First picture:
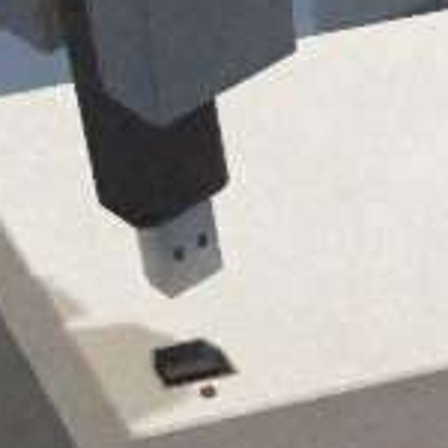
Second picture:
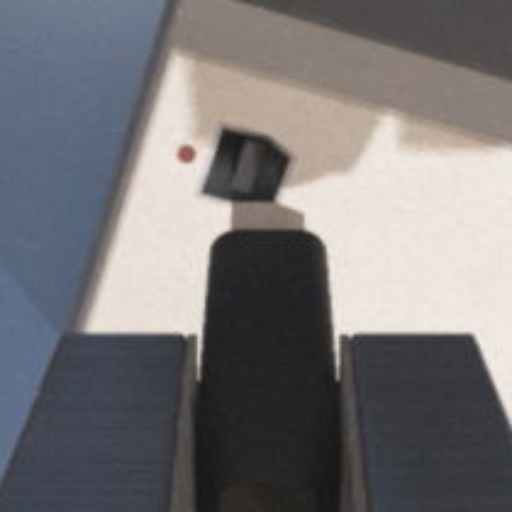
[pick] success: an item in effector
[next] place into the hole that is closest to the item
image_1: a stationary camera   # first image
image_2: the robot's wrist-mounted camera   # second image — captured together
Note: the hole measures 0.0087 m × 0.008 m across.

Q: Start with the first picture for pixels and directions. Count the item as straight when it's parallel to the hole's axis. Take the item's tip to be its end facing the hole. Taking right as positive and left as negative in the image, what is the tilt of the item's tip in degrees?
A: 7.8°
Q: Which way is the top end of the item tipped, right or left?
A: It's tipped left.
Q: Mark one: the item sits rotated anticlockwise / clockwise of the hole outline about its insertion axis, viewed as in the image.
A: anticlockwise
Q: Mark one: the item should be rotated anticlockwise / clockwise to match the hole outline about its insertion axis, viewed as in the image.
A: clockwise
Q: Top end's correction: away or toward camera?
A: away
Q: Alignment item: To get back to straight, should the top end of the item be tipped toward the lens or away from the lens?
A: The top end should be tipped 3.0° away from the lens.
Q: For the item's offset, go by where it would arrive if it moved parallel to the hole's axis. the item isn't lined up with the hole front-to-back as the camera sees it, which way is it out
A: back, away from the camera
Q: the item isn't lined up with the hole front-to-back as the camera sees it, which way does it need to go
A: forward, toward the camera
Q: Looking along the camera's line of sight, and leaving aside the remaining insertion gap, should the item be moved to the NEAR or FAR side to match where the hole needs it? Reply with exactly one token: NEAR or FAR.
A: NEAR
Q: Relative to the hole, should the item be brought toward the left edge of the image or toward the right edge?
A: It should be brought toward the right edge.
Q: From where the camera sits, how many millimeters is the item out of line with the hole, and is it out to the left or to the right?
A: 1 mm, to the left
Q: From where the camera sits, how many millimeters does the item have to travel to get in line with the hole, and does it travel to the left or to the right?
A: 1 mm, to the right
